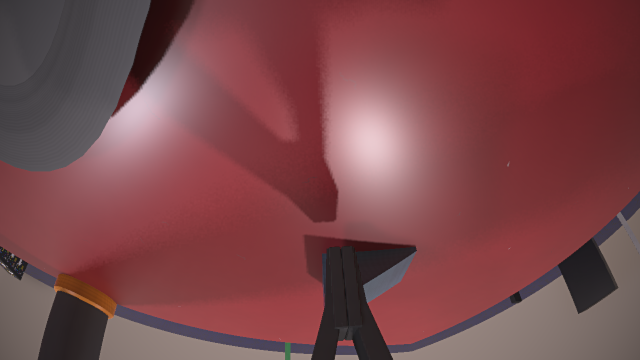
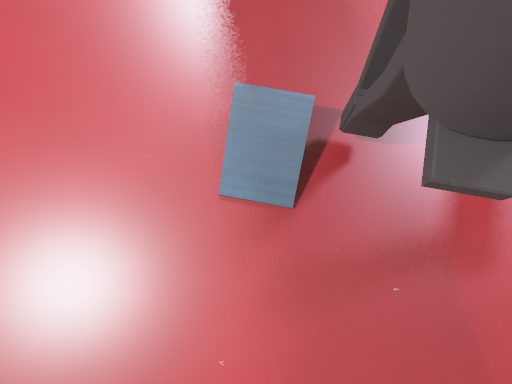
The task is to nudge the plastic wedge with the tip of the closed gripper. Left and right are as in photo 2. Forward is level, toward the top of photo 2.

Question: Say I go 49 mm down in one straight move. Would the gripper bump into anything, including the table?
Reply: Yes
